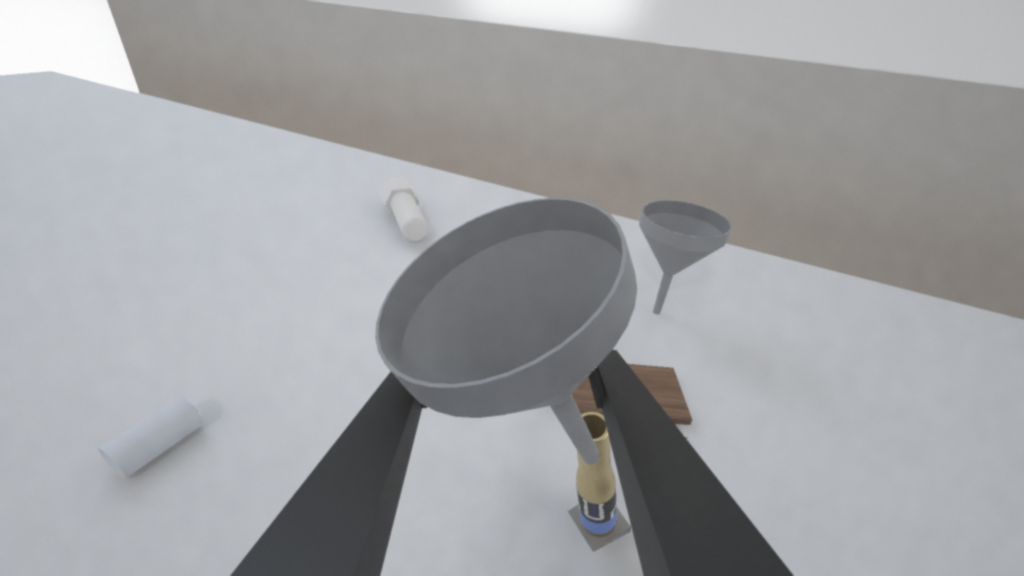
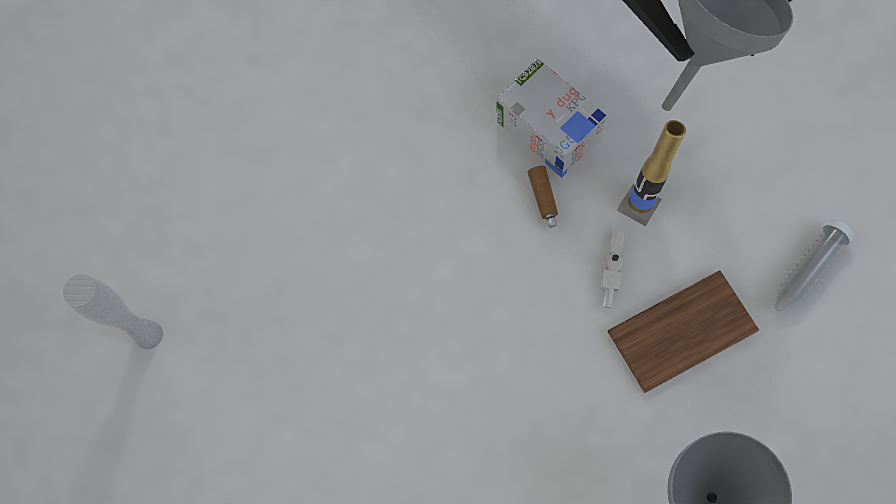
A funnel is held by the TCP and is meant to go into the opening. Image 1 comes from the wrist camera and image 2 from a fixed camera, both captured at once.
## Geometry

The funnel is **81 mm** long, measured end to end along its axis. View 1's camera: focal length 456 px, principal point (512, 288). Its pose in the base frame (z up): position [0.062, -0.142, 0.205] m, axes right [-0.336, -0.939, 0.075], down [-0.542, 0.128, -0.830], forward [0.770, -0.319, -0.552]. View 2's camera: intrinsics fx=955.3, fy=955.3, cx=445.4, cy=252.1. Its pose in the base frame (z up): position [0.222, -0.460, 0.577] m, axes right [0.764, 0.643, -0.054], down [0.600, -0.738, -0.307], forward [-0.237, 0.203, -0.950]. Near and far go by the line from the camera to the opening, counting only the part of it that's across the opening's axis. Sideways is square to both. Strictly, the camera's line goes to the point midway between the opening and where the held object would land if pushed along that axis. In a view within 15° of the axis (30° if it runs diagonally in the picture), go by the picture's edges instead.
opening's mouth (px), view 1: (591, 426)
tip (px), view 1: (591, 455)
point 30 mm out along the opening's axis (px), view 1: (587, 372)
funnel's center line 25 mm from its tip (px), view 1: (568, 414)
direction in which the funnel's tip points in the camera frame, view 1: [0.37, 0.71, 0.59]
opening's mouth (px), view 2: (675, 128)
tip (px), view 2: (666, 107)
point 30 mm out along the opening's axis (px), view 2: (691, 94)
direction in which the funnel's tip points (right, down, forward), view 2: [-0.28, 0.57, 0.77]
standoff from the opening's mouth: 3.3 mm
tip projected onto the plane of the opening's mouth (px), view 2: (664, 111)
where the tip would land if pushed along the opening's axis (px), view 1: (591, 461)
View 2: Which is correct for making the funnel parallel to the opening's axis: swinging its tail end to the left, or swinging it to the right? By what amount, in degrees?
7.8° left
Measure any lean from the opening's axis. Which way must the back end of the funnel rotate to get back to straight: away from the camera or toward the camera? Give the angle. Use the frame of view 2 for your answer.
Toward the camera, 10.6°
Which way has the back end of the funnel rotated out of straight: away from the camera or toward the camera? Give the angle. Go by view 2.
Away from the camera, 10.6°
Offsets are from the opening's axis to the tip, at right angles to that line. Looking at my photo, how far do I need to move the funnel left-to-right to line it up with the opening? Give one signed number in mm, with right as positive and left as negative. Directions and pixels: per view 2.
+9.7 mm
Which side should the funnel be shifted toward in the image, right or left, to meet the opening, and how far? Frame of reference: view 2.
Right, 9.7 mm
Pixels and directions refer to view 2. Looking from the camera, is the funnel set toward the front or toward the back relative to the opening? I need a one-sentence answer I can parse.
It is set toward the back.
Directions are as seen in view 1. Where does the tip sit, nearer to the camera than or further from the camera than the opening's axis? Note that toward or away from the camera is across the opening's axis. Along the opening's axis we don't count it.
nearer
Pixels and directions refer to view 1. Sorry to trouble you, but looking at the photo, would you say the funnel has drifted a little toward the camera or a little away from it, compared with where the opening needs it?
toward
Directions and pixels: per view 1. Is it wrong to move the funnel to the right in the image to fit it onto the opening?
No
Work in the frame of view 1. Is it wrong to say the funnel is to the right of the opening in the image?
Yes
